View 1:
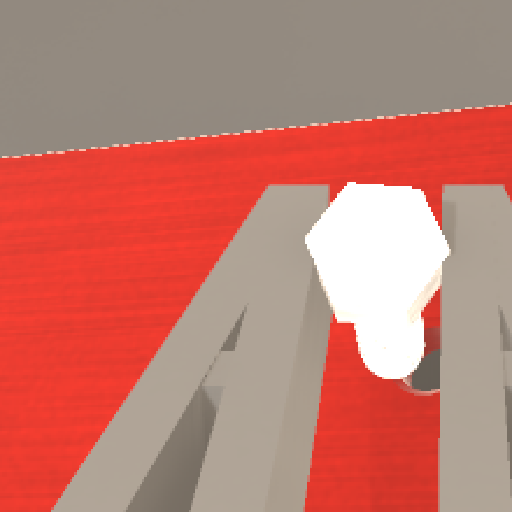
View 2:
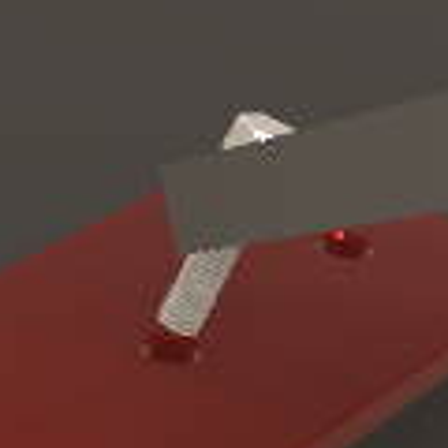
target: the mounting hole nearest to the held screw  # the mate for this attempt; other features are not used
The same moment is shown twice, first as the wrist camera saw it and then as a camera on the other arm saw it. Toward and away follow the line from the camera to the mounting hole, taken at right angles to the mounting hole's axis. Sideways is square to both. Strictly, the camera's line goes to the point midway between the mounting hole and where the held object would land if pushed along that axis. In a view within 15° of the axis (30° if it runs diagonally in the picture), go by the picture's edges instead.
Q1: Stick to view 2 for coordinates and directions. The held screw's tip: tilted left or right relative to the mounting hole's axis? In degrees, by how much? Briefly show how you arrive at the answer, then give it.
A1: Tip at [177, 324]
20 mm back along its center line: [257, 168]
If it were straight, that would be at [194, 160]
The difference has a component of 63.9 px right
At about 9.31 px/mm, that's 63.9 / 9.31 = 6.9 mm
Its rear end leans asin(6.9 / 20) = 20° that way, so its tip points left
=> Left, 20°
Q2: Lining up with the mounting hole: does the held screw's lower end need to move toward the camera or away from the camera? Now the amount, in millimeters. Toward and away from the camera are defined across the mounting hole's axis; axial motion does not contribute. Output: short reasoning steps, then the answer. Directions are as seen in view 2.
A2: View 2: tip at [177, 324], mounting hole at [171, 347]
View 1: tip at [392, 347], mounting hole at [428, 354]
Let g be the gap along the axis, d the offset away from view 2's camera, and s the offset to the right in view 2
s ≈ 0.4 mm
In view 2 it looks 2.5 mm out along the axis: 0.86 g + 0.5 d = 2.5
In view 1 it looks -2.1 mm across the axis (right is positive): 1.0 d = -2.1
Solving: g = 4.1 mm, d = -2.1 mm
=> Away, 2.1 mm
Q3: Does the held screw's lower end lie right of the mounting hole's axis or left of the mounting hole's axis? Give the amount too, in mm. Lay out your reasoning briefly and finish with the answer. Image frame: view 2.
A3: Tip at [177, 324], mounting hole at [171, 347]
Gap along the axis ≈ 4.1 mm
Pushed straight in, it lands at [173, 357]
Its miss has a component of 3.3 px right
Scale that way ≈ 9.06 px/mm
Offset = 3.3 / 9.06 = 0.4 mm
=> Right, 0.4 mm
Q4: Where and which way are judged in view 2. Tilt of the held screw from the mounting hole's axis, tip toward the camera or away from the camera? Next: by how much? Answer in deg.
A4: Toward, 8°
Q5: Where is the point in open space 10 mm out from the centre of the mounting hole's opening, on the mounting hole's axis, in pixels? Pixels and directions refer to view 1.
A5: [389, 291]
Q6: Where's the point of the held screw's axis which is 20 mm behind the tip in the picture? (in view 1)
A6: [380, 266]
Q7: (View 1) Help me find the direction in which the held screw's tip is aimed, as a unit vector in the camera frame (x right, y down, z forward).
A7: [0.00, 0.46, 0.89]
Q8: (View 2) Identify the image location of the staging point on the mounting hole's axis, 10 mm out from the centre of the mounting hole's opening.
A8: [179, 267]
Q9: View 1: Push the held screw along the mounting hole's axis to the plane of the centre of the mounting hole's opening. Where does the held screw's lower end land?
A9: [408, 372]
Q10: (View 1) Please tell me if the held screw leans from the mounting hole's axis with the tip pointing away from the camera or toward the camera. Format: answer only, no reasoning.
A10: Away
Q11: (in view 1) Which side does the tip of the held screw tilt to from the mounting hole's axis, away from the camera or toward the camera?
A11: Away
